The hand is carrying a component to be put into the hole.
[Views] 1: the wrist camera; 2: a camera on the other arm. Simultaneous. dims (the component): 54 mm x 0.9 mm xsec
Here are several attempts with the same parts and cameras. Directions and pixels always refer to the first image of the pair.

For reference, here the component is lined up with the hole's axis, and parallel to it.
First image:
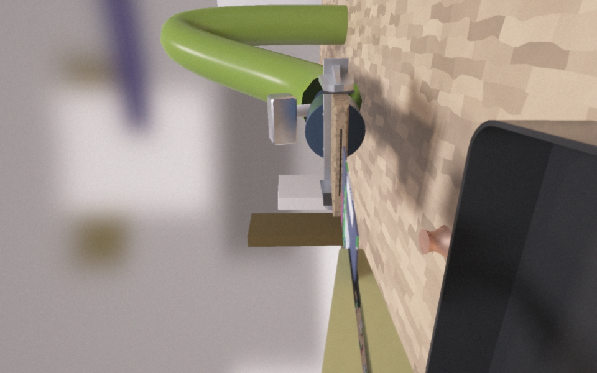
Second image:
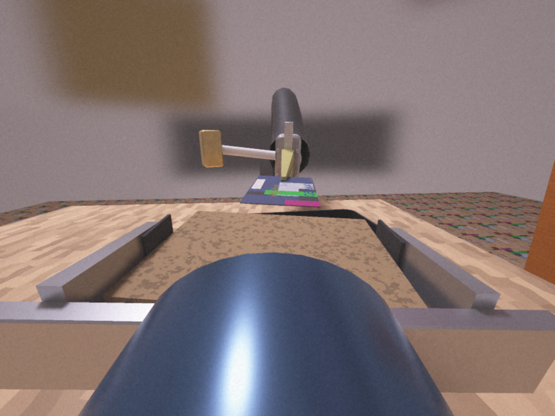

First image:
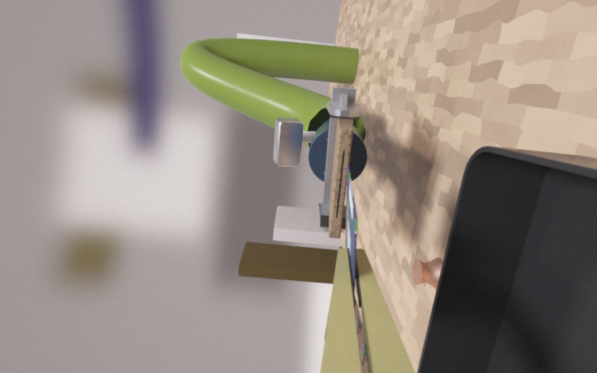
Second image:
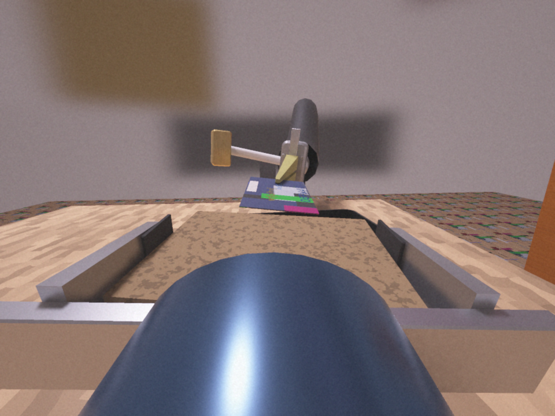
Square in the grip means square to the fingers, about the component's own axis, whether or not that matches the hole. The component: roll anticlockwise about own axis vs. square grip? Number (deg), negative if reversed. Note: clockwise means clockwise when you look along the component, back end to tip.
0
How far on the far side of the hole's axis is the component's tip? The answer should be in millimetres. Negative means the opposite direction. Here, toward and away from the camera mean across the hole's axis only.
1
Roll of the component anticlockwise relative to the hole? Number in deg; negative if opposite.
5
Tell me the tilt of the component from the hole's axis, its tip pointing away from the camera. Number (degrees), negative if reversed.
5

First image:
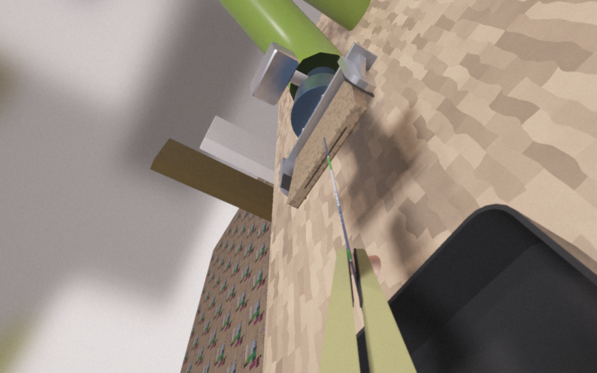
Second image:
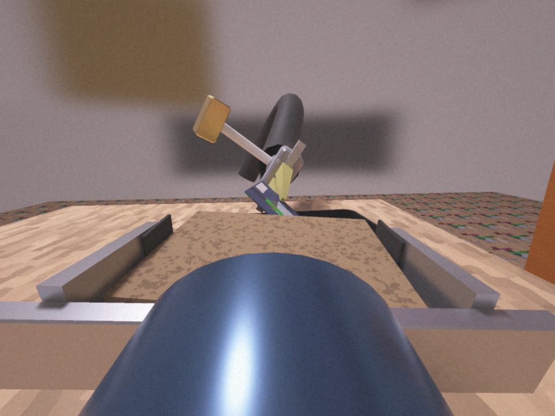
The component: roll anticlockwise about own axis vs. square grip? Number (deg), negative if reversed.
11
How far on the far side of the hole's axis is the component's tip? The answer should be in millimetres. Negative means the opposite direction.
2
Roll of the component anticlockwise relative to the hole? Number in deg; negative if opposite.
42
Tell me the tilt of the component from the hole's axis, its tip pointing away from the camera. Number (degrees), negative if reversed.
-4

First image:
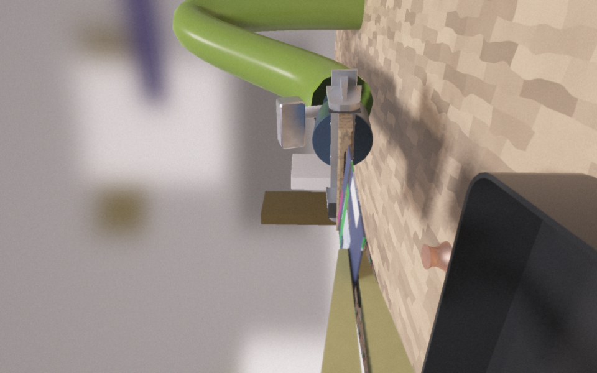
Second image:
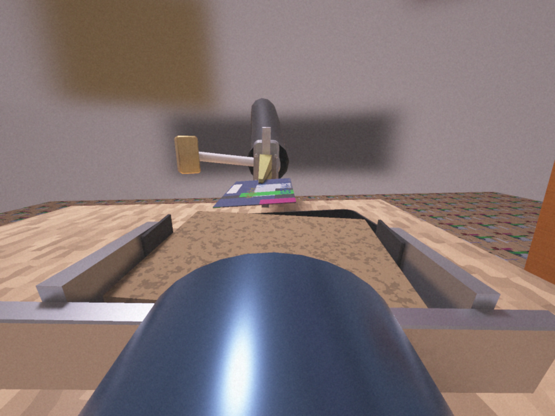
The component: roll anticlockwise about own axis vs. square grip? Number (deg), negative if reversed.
-6
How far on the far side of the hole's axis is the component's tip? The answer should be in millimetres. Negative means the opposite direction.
-16
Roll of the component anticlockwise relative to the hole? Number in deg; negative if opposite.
-6
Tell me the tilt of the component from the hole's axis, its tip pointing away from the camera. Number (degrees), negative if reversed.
4

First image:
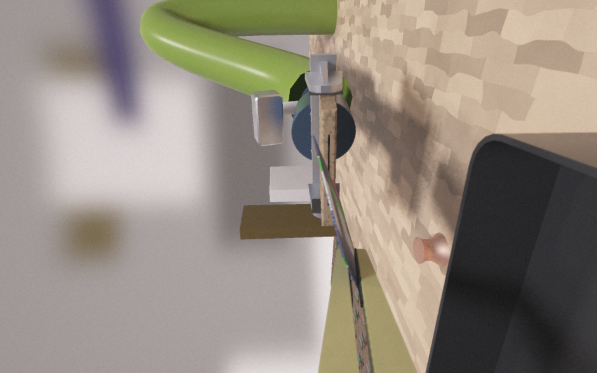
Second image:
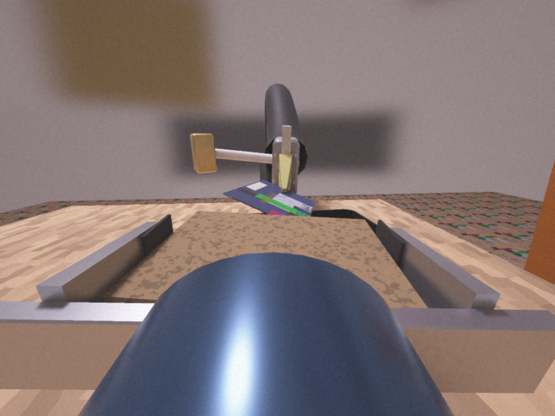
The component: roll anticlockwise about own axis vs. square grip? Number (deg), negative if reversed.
18
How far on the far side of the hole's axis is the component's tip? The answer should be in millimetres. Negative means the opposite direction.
-9
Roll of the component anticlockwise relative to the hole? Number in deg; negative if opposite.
19
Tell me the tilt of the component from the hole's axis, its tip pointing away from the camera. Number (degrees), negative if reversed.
-10
